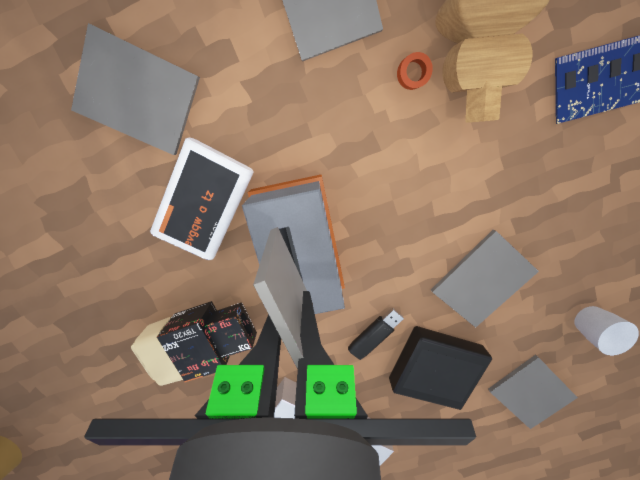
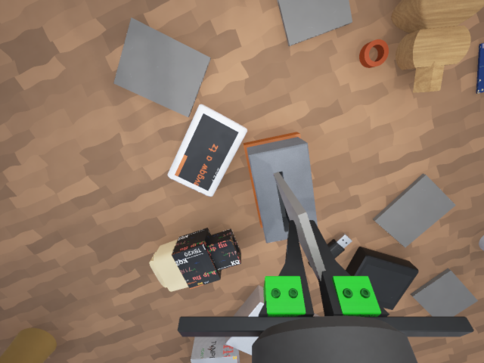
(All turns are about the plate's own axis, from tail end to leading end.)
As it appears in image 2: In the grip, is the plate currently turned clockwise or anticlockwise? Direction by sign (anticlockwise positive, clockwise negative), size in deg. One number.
21
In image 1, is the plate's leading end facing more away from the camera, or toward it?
away
